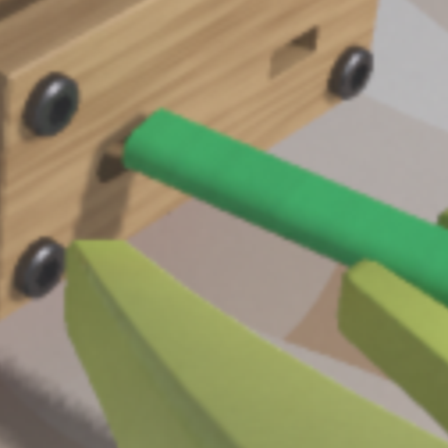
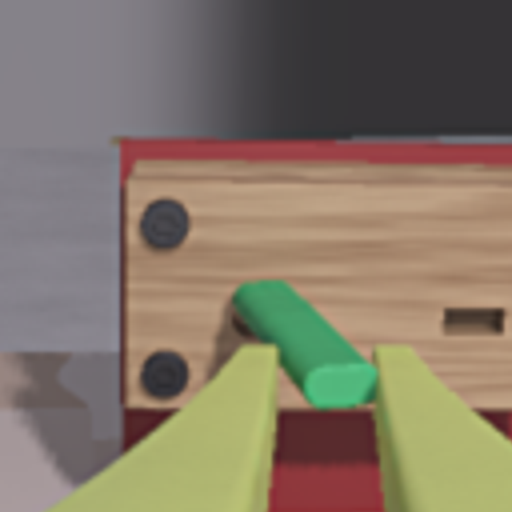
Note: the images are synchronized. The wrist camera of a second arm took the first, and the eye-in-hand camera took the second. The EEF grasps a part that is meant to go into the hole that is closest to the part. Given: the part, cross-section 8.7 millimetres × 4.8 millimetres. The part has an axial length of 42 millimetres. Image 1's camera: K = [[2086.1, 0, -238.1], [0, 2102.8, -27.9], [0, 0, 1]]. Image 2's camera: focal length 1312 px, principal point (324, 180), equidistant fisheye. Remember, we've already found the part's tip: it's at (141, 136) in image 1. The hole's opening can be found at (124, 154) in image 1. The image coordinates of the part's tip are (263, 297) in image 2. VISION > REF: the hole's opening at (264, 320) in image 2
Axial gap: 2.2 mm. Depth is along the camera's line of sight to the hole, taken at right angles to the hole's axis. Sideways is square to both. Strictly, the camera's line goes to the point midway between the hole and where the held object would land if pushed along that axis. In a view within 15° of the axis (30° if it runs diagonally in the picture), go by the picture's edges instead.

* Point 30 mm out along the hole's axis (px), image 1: (354, 293)
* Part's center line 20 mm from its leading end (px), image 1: (312, 211)
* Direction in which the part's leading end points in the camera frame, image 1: [-0.77, -0.34, 0.55]
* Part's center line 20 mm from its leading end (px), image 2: (296, 334)
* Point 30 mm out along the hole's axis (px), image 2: (273, 383)
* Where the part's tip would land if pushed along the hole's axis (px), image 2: (262, 293)
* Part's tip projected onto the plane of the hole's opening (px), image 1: (125, 126)

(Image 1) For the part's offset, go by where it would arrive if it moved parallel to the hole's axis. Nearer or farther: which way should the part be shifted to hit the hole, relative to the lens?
Farther

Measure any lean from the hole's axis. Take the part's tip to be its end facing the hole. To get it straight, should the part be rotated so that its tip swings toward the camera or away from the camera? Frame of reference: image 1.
Away from the camera

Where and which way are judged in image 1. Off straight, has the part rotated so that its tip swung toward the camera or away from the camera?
Toward the camera

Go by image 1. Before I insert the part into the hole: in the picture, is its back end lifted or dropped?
Lifted

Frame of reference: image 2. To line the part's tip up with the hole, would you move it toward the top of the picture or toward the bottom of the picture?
Down

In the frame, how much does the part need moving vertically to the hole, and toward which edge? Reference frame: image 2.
3.9 mm, toward the bottom edge
